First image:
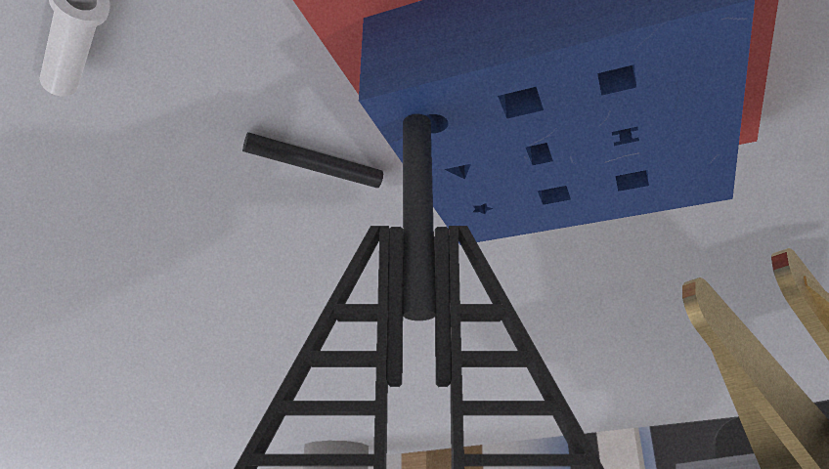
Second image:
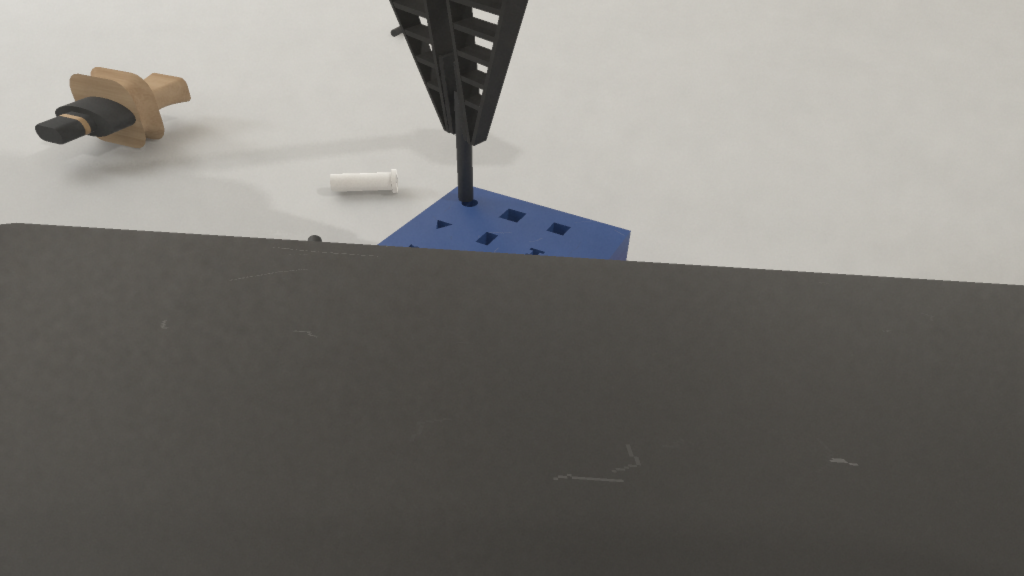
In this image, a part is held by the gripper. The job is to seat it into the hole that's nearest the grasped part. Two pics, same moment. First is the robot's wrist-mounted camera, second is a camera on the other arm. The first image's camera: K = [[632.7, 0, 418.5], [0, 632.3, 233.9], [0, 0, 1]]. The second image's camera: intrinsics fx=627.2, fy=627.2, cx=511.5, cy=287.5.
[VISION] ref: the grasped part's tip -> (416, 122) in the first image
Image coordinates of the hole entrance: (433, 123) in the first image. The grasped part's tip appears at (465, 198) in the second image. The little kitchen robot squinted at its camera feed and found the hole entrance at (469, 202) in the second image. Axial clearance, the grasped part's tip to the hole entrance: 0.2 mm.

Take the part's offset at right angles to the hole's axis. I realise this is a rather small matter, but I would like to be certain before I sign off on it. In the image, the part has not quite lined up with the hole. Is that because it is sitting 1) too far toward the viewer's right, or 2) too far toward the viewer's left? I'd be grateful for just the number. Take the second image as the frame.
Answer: 2
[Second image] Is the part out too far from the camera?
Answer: Yes
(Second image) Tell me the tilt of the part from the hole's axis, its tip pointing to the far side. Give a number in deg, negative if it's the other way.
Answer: 1
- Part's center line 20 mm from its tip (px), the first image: (418, 215)
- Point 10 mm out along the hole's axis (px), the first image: (433, 167)
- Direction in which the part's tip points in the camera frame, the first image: [-0.01, -0.89, 0.46]
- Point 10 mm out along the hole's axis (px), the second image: (469, 176)
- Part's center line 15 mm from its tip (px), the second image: (464, 158)
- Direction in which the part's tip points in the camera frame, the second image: [-0.02, 0.79, 0.61]
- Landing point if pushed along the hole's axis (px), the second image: (465, 198)
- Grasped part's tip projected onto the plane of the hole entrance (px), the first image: (416, 121)
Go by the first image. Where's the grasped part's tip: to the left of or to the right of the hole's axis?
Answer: Left
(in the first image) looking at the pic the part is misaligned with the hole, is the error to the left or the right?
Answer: to the left
